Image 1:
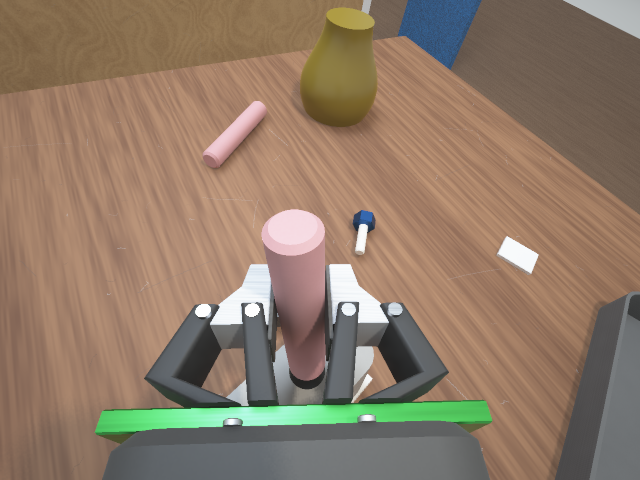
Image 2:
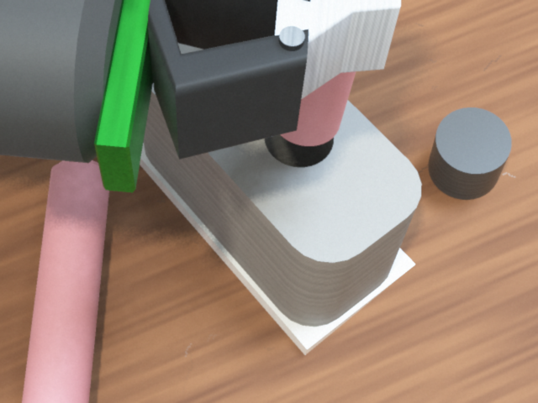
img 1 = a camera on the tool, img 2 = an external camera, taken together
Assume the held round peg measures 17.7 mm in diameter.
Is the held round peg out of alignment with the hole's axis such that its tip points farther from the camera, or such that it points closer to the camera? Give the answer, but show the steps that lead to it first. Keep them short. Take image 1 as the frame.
If it were straight, the held round peg would be seen about 19° from end-on
It's seen about 22° from end-on
Its tail end leans 22 - 19 = 3° farther from the camera, so its tip points closer to the camera
Answer: Closer
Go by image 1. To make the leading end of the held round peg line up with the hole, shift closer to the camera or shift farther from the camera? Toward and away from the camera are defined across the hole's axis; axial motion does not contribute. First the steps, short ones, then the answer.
Image 1: tip at (307, 363), hole at (307, 370)
Image 2: tip at (304, 121), hole at (299, 137)
Let g be the gap along the axis, d the offset away from image 1's camera, and s the offset to the right in image 1
s ≈ -0.1 mm
In image 1 it looks 3.1 mm out along the axis: 0.31 g + 0.95 d = 3.1
In image 2 it looks 4.1 mm out along the axis: 0.54 g + 0.01 d - 0.84 s = 4.1
Solving: g = 7.4 mm, d = 0.8 mm
Answer: Closer
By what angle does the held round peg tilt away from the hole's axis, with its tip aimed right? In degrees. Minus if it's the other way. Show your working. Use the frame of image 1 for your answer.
Tip at (307, 363)
50 mm back along its center line: (301, 310)
If it were straight, that would be at (309, 316)
The difference has a component of 8.2 px left
At about 2.69 px/mm, that's 8.2 / 2.69 = 3.0 mm
Its tail end leans asin(3.0 / 50) = 3° that way, so its tip points right
Answer: 3
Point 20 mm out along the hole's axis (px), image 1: (307, 355)
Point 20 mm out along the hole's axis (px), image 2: (305, 93)
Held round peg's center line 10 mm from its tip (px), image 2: (310, 97)
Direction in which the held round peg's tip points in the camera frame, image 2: [-0.11, 0.52, 0.85]
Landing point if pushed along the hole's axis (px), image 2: (302, 137)
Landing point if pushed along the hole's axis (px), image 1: (307, 368)
